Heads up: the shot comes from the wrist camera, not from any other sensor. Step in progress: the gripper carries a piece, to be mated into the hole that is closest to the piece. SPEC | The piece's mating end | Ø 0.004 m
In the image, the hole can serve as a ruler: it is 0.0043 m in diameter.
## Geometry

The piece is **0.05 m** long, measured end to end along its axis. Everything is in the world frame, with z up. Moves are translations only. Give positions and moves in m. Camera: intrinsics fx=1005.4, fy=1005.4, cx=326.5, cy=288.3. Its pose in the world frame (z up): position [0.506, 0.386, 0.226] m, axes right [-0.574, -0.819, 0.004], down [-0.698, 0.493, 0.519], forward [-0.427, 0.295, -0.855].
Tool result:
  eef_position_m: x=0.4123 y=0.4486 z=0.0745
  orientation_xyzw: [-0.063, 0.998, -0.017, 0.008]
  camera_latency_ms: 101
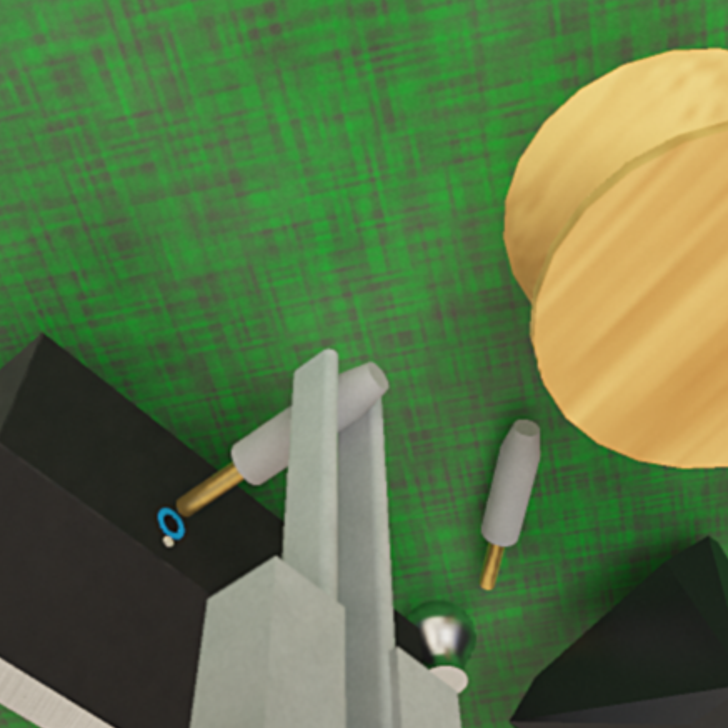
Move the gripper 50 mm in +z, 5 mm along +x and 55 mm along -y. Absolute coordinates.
x=0.4173 y=0.3936 z=0.1245
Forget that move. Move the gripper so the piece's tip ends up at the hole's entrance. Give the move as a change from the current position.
x=-0.0011 y=0.0034 z=0.0010
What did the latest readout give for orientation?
[-0.063, 0.998, -0.017, 0.008]
